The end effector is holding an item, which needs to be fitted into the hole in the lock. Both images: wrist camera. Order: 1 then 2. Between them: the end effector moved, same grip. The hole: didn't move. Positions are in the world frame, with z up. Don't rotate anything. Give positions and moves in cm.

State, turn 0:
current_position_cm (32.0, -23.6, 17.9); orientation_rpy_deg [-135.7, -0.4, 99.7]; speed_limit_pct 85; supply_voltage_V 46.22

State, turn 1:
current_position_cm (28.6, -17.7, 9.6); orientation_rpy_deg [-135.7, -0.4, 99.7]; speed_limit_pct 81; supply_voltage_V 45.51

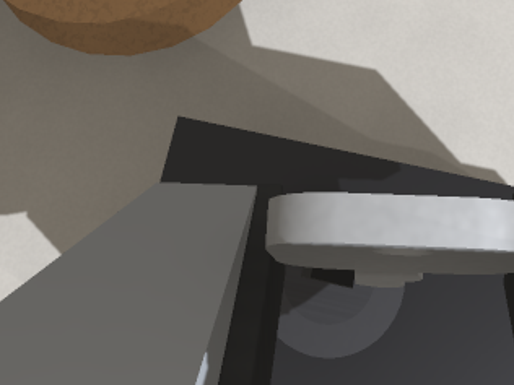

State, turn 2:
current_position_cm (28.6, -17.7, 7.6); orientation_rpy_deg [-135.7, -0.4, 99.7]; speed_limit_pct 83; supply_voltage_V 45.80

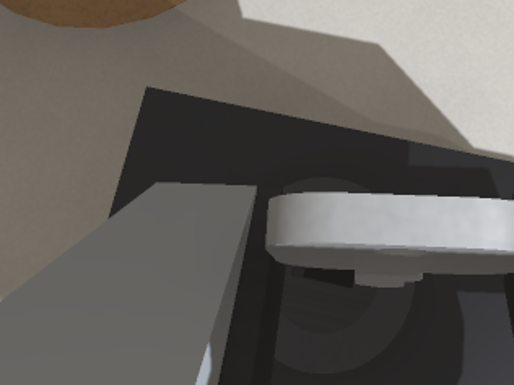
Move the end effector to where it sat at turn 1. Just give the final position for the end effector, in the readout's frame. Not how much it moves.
(28.6, -17.7, 9.6)

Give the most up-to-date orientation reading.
[-135.7, -0.4, 99.7]
